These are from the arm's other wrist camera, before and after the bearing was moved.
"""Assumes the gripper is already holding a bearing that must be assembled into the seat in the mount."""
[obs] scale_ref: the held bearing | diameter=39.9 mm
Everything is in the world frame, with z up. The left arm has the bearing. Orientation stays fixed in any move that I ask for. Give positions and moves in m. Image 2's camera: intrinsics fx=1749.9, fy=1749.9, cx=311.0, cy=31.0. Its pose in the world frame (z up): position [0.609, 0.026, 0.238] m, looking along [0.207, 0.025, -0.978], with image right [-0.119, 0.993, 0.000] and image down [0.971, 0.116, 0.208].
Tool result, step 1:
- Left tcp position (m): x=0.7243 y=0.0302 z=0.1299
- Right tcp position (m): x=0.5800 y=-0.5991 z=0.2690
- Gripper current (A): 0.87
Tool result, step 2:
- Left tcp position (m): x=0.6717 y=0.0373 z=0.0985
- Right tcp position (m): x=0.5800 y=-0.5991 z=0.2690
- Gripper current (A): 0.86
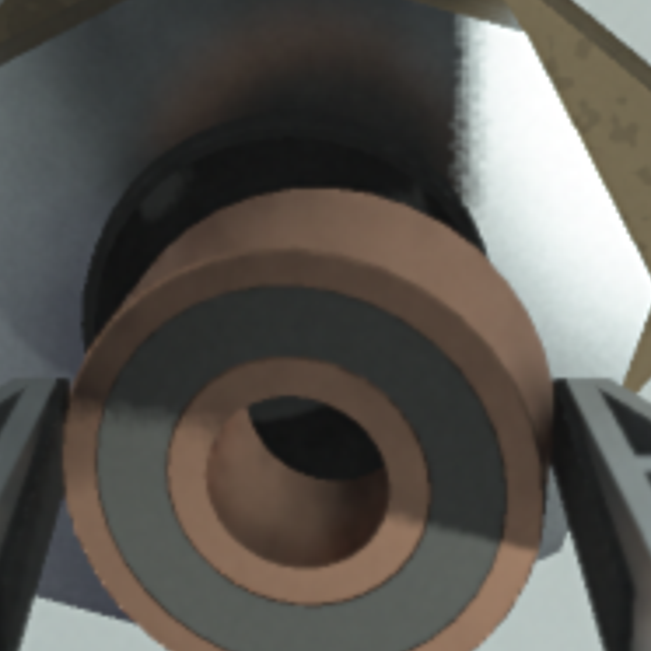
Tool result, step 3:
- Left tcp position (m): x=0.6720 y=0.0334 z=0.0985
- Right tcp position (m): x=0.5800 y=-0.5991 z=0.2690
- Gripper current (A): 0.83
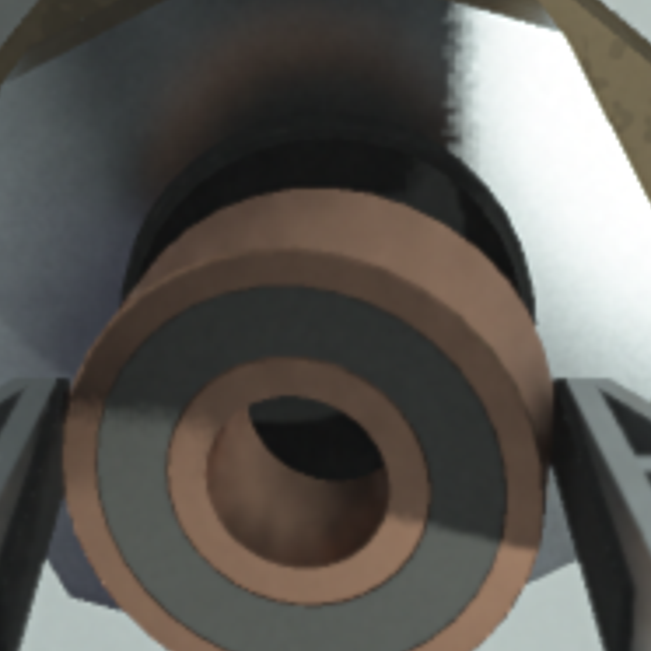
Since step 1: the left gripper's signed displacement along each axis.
x=-0.0523 y=0.0032 z=-0.0314

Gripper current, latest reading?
0.83 A
